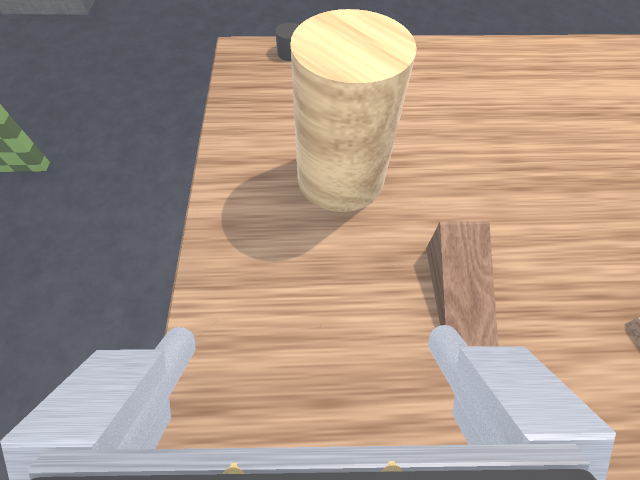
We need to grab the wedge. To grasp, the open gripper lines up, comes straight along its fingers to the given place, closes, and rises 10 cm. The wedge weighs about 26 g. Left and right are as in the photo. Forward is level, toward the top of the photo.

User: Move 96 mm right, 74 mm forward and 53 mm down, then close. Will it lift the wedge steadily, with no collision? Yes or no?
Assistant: Yes

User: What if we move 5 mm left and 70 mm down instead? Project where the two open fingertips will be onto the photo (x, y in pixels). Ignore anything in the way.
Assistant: (219, 377) and (387, 375)

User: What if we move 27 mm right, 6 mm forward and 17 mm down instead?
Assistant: (266, 339) and (473, 337)
